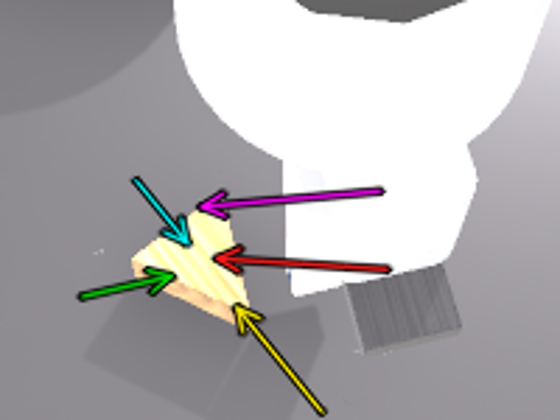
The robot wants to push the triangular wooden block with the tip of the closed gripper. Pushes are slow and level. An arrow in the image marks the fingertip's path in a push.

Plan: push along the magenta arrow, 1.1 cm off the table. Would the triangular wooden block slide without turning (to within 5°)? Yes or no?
No
